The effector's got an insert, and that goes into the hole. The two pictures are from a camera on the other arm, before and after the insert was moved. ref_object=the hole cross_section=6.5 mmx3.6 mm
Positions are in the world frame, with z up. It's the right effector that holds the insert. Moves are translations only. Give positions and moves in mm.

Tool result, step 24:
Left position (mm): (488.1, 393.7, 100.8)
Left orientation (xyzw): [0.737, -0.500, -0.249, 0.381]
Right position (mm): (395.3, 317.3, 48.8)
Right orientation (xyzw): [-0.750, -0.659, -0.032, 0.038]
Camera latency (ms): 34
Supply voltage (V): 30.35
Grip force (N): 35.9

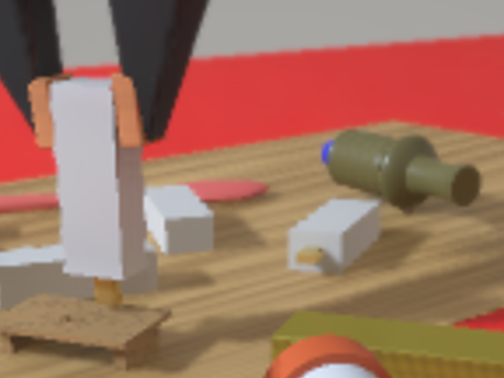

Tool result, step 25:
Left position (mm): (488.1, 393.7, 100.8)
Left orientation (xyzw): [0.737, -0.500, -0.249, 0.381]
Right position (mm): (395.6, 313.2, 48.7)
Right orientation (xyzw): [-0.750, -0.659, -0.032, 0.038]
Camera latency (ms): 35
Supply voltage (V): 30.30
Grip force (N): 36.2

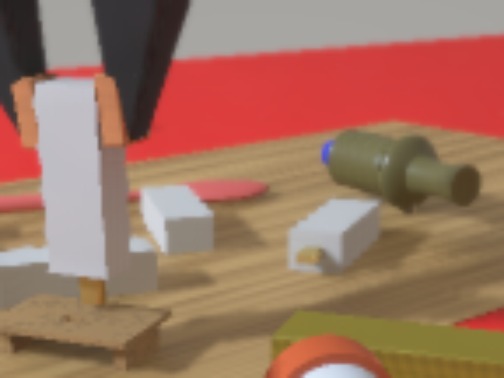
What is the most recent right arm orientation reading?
[-0.750, -0.659, -0.032, 0.038]

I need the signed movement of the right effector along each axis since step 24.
(0.3, -4.1, -0.1)

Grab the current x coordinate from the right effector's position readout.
395.6

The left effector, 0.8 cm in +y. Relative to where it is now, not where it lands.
(0.0, 8.0, 0.0)
